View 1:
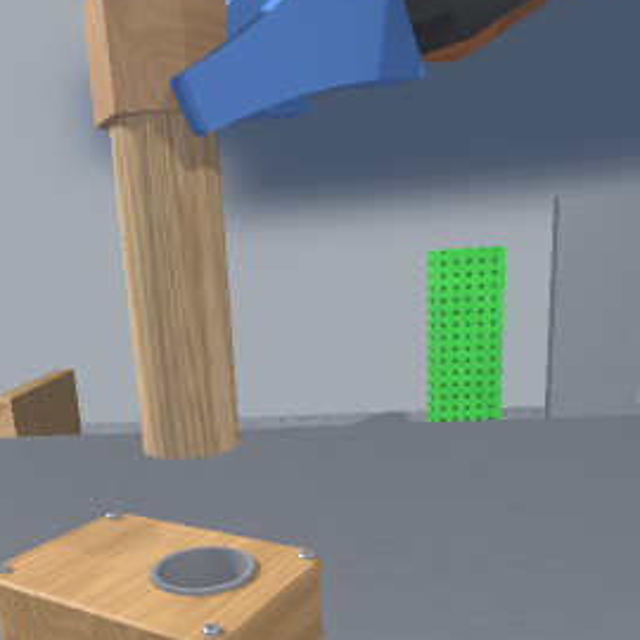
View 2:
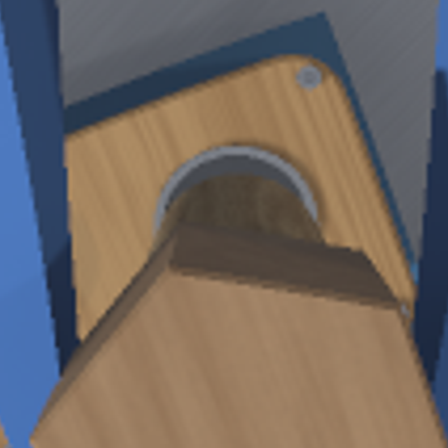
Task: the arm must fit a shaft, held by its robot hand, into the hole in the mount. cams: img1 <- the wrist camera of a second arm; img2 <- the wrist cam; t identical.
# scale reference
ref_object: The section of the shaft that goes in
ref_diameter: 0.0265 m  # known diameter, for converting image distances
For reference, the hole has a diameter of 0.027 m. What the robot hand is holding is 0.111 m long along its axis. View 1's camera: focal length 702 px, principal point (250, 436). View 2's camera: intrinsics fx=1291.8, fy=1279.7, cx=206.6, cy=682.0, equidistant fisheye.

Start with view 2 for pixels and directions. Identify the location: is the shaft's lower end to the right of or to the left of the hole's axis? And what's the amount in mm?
0 mm
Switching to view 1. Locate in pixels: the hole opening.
(202, 567)
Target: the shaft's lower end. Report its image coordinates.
(192, 445)
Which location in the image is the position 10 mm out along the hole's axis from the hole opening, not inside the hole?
(200, 535)
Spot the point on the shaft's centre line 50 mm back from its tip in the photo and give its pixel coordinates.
(175, 260)
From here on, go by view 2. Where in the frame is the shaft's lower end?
(238, 254)
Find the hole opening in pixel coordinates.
(236, 225)
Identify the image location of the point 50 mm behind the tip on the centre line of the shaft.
(242, 316)
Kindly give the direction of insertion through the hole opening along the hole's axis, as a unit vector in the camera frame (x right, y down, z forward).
[0.01, -0.47, 0.88]
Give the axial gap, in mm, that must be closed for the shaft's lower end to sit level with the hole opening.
37 mm
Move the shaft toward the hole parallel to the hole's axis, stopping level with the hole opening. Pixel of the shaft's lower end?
(236, 225)
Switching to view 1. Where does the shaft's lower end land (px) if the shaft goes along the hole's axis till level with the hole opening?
(202, 567)
